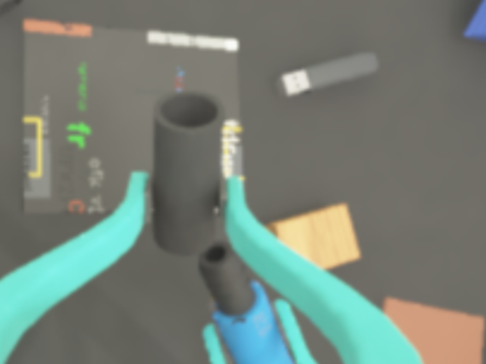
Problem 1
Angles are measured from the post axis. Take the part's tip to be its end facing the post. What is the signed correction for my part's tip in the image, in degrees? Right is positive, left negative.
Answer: 20°
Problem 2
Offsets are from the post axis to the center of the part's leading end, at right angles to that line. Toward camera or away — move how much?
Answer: 2.5 mm away from the camera.
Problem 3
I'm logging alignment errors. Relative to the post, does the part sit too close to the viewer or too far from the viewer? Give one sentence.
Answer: It sits too close to the viewer.
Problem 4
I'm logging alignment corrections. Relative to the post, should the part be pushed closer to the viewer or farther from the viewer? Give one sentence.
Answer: It should be pushed farther from the viewer.
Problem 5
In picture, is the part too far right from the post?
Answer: No
